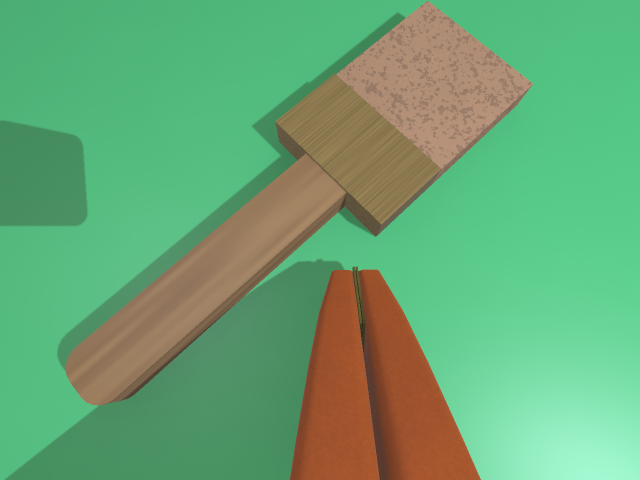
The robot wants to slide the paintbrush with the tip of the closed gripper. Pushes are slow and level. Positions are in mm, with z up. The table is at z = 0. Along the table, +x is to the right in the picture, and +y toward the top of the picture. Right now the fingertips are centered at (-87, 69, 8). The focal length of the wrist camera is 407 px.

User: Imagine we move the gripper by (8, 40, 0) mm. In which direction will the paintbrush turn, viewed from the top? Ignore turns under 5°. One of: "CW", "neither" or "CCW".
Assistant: CCW

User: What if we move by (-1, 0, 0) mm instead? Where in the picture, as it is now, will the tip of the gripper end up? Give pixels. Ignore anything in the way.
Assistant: (351, 286)

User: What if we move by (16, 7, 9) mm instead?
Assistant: (415, 256)
